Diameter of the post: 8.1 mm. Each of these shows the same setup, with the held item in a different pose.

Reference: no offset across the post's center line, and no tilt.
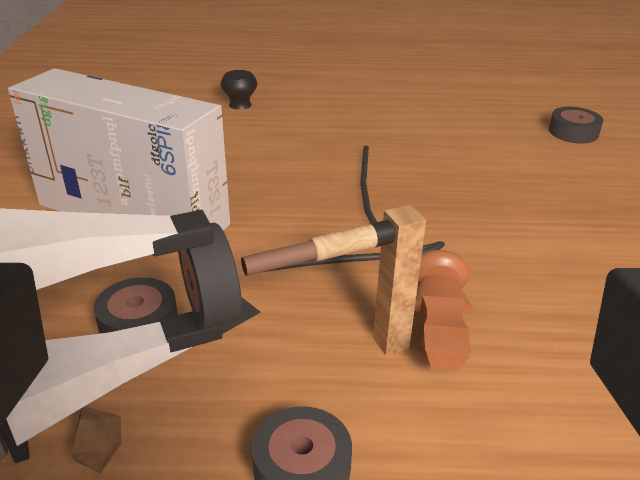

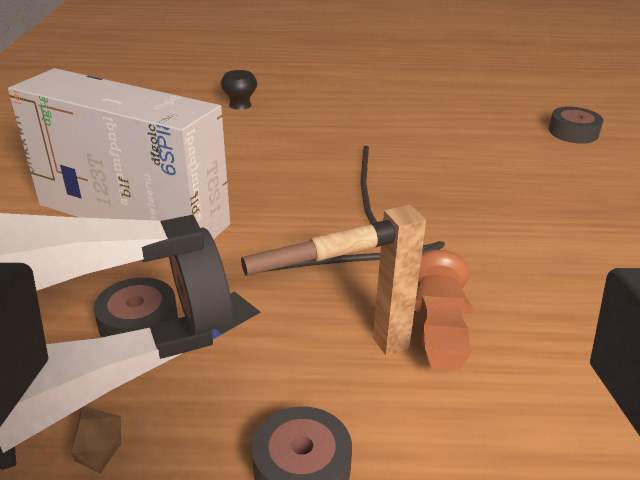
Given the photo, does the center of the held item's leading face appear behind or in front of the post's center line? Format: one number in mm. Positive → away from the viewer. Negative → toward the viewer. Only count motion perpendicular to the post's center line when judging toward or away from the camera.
-1.3
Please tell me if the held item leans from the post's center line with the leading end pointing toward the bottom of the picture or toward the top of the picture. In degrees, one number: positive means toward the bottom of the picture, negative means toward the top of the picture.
-2
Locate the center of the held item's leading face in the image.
(217, 275)

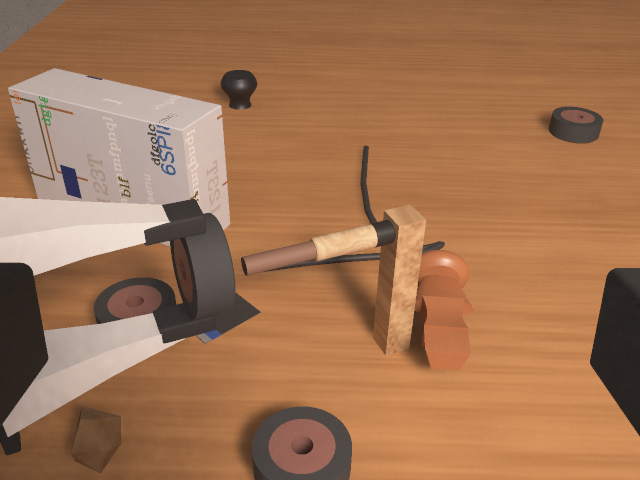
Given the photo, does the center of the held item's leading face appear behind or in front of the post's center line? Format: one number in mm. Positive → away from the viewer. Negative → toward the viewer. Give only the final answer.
-1.1
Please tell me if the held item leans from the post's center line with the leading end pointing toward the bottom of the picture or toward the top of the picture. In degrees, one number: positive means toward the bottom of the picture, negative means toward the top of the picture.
2
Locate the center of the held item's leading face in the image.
(219, 261)

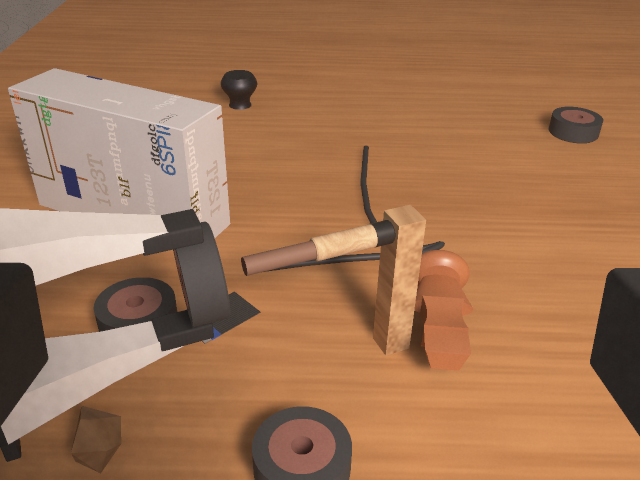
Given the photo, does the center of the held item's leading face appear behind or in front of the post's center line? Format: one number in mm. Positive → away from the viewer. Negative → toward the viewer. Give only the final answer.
1.6
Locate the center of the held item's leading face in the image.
(218, 269)

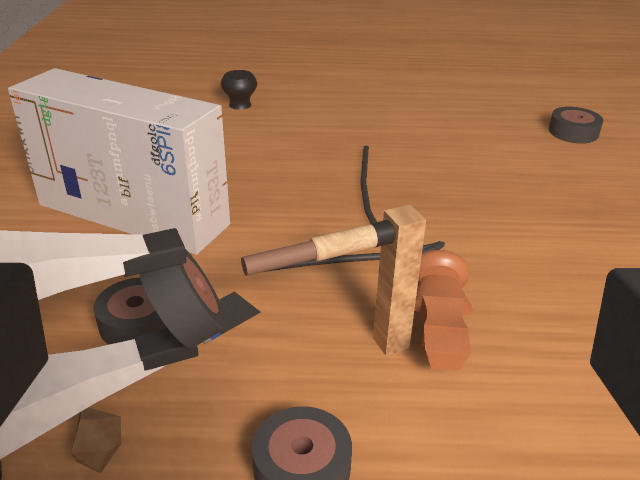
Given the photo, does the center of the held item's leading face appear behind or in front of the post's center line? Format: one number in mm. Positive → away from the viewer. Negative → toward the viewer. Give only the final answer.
-2.3
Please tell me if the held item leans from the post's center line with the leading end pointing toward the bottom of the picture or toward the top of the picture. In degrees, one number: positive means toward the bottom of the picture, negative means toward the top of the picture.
-17
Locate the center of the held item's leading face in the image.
(200, 284)
